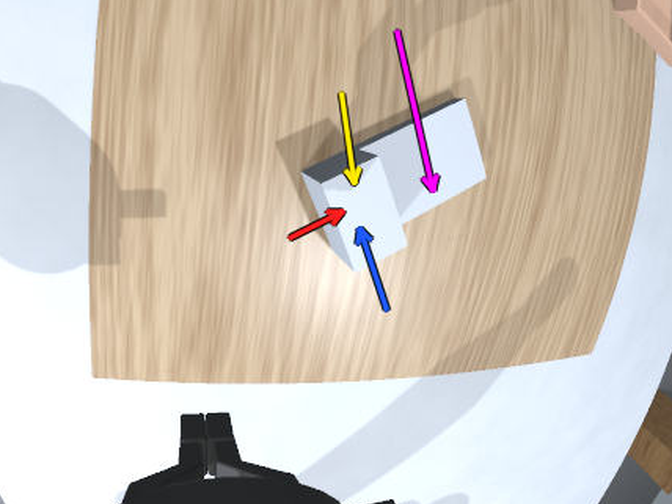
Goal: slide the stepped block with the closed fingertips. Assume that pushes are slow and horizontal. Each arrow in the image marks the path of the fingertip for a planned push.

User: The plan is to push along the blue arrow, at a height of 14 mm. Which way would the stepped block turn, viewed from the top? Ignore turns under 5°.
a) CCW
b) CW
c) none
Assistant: b
